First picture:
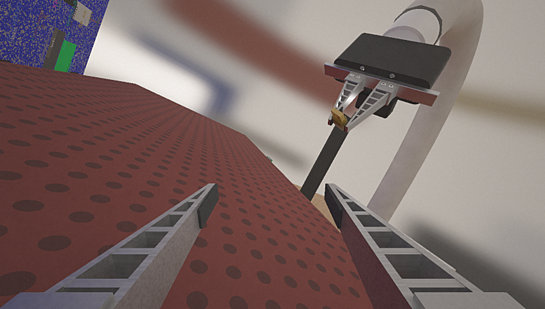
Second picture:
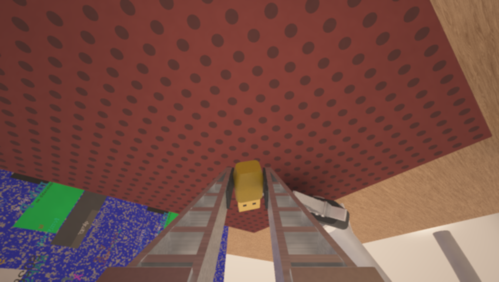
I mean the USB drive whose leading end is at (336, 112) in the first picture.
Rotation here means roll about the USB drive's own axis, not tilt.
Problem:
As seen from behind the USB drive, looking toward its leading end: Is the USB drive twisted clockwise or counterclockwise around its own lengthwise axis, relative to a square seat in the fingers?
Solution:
counterclockwise

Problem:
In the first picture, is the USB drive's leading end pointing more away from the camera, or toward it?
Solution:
toward
